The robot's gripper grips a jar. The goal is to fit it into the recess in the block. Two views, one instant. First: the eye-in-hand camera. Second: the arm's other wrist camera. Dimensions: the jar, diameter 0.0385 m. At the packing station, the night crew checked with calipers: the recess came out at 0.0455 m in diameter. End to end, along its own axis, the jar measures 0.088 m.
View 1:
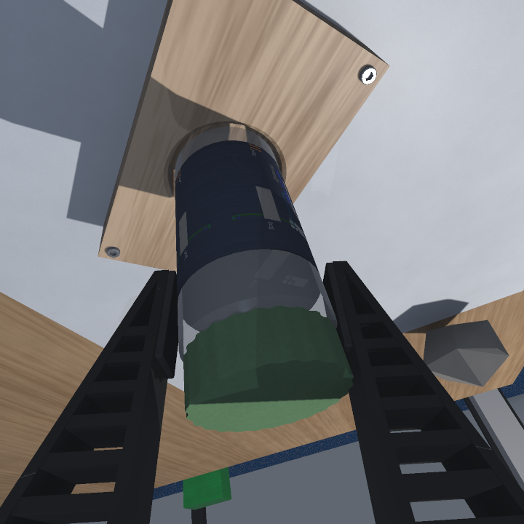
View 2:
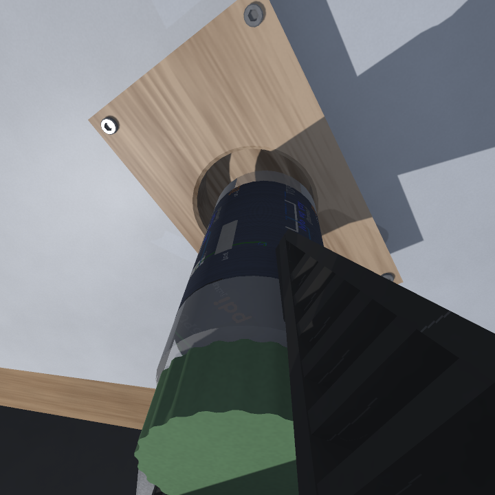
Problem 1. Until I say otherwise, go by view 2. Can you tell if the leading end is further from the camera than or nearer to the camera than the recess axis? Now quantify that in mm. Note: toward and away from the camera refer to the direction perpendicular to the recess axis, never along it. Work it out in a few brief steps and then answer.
View 2: leading end at (265, 216), recess at (254, 208)
View 1: leading end at (226, 172), recess at (226, 180)
Let g be the gap along the axis, d the offset away from view 2's camera, and s the offset to the right in view 2
s ≈ 4.4 mm
In view 2 it looks 2.5 mm out along the axis: 0.45 g + 0.89 d - 0.03 s = 2.5
In view 1 it looks -3.0 mm out along the axis: 0.57 g - 0.28 d - 0.77 s = -3.0
Solving: g = 1.7 mm, d = 2.1 mm
=> Further, 2.1 mm
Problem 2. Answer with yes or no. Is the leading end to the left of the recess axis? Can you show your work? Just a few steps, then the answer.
Leading end at (265, 216), recess at (254, 208)
Gap along the axis ≈ 1.8 mm
Pushed straight in, it lands at (265, 214)
Its miss has a component of 11.4 px to the right
Scale that way ≈ 2.58 px/mm
Offset = 11.4 / 2.58 = 4.4 mm
=> No
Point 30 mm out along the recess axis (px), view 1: (236, 231)
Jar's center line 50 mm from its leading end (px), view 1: (245, 269)
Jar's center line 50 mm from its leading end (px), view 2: (258, 308)
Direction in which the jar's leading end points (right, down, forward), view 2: [0.08, -0.55, 0.83]
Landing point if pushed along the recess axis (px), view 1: (226, 169)
